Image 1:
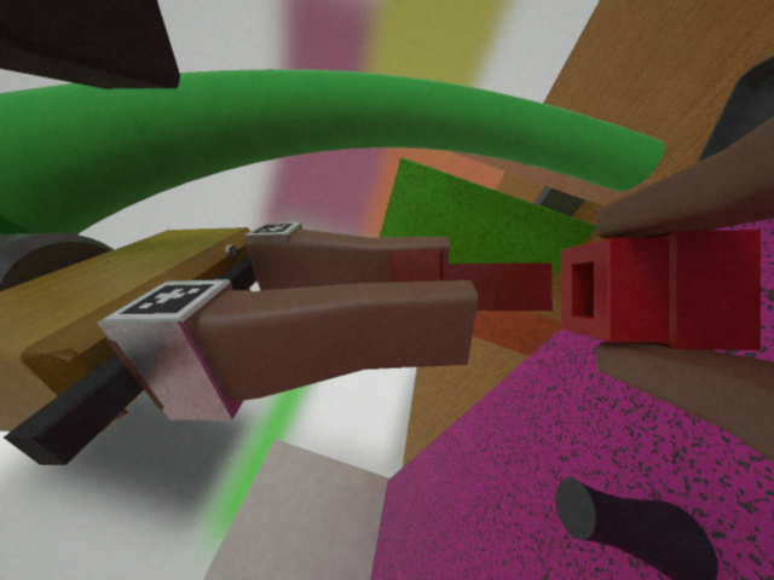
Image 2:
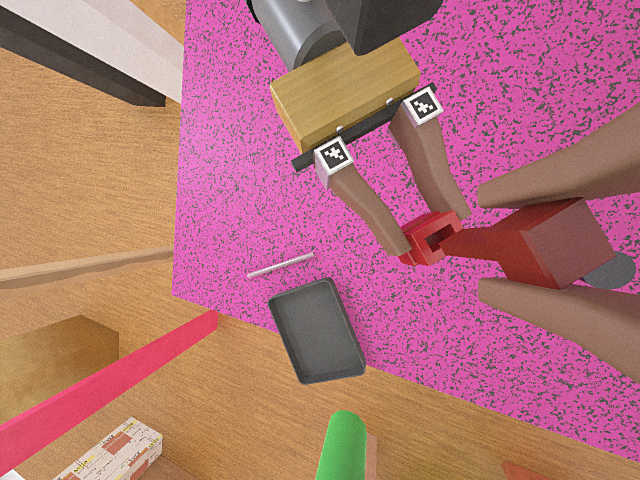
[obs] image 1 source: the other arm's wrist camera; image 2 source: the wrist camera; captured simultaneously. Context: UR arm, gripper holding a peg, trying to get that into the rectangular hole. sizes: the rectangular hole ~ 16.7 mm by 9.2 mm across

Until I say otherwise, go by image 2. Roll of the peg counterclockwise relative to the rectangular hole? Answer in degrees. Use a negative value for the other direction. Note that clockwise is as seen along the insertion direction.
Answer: 1
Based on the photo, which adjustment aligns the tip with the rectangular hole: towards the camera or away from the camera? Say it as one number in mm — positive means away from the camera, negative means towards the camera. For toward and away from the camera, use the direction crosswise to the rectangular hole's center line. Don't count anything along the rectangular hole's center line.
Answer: 0
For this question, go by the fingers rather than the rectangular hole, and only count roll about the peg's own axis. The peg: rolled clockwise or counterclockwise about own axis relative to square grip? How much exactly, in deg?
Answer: Counterclockwise, 31°
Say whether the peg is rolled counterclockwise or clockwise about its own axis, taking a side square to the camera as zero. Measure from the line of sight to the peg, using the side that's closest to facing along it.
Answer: Counterclockwise
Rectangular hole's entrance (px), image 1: (581, 290)
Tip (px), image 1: (545, 287)
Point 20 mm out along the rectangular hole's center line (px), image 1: (514, 290)
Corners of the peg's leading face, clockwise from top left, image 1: (539, 265), (552, 262), (552, 311), (539, 309)
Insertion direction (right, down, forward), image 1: [1.00, 0.00, -0.05]
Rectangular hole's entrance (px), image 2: (441, 238)
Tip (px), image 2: (453, 242)
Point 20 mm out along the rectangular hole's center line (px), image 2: (468, 237)
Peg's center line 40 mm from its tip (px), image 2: (536, 243)
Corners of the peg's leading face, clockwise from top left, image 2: (438, 243), (462, 228), (469, 240), (445, 255)
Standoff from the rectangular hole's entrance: 10 mm
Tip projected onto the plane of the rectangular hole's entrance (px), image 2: (442, 241)
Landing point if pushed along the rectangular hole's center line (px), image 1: (577, 287)
